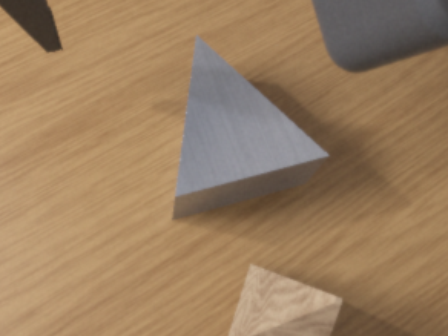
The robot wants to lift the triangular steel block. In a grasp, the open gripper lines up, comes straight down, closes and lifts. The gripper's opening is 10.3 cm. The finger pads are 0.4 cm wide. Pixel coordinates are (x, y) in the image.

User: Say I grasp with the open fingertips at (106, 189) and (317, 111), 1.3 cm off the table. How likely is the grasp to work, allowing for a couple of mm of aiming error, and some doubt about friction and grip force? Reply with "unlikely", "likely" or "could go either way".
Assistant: could go either way
